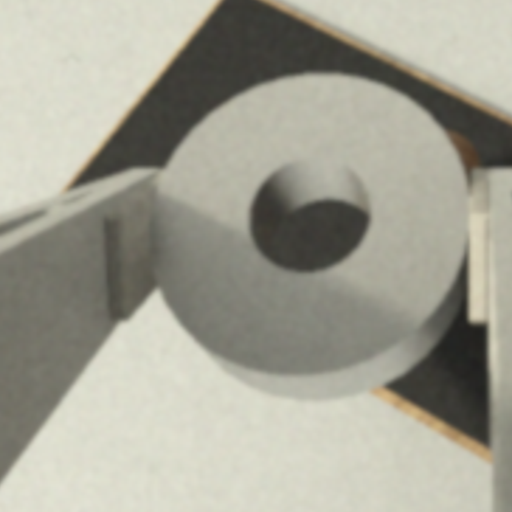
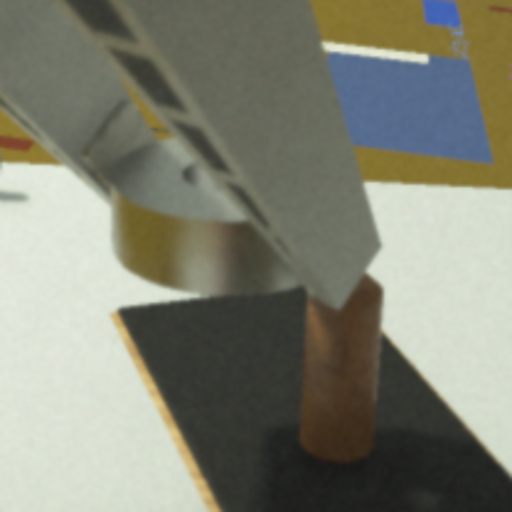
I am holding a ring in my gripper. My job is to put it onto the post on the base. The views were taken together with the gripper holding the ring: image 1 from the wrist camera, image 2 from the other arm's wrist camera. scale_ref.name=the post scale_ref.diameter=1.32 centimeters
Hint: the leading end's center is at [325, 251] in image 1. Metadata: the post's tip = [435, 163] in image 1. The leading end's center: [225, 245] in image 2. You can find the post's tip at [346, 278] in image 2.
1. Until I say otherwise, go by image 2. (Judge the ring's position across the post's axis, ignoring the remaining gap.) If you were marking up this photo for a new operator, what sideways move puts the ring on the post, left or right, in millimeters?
Right, 21 mm
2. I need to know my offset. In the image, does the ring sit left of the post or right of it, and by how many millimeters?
Left of it, 21 mm
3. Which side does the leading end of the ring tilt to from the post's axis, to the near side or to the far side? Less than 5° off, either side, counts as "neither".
neither
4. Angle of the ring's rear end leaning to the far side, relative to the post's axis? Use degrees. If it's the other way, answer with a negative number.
0
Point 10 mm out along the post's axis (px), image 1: [432, 133]
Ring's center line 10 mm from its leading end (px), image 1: [314, 223]
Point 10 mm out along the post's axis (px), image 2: [350, 226]
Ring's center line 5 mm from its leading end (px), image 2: [225, 219]
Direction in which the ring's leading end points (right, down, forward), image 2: [0.04, 0.91, 0.41]
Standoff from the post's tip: 7 mm
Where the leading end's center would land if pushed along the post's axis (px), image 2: [224, 281]
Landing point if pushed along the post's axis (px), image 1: [331, 268]
